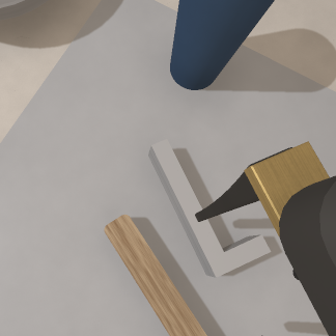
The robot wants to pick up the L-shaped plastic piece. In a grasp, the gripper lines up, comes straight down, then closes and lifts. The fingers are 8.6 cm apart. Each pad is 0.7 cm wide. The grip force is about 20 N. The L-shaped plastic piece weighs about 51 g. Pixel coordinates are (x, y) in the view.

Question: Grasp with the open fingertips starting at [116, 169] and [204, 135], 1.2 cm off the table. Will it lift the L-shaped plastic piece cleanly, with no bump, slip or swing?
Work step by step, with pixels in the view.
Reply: Way in: clear.
The fingers overlap it by 1.3 cm from their tips.
Width at the pads: 1.4 cm
Once gripped, the pads press on it head-on.
Weight: about 51 g
Center of mass: [198, 217], 6.7 cm horizontally from the middle of where it's gripped
The pads can hold that.
Answer: Yes
